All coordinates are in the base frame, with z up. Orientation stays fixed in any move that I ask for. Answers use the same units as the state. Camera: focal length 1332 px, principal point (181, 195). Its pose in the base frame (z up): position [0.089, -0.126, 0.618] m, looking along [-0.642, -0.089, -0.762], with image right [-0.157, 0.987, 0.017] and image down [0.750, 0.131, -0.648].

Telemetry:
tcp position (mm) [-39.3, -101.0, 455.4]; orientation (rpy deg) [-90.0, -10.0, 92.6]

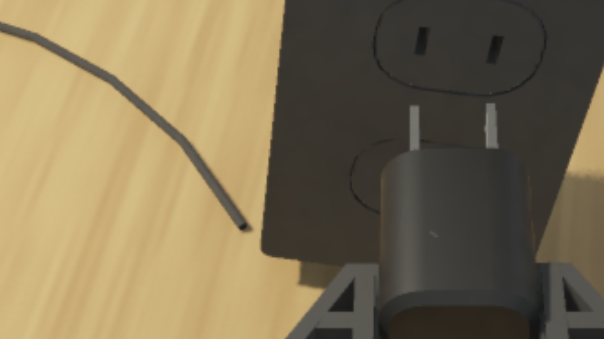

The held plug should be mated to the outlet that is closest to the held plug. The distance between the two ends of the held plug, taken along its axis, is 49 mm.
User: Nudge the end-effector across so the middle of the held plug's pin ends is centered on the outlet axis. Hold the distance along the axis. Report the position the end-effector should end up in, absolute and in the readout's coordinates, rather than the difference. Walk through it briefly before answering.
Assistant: Now at [-39.3, -101.0, 455.4]
Move by [0.0, 0.1, 3.7]
x: -39.3 + 0.0 = -39.3
y: -101.0 + 0.1 = -100.9
z: 455.4 + 3.7 = 459.1
Final answer: [-39.3, -100.9, 459.1]
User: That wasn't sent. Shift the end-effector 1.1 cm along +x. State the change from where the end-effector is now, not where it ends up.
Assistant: [11.0, 0.0, 0.0]
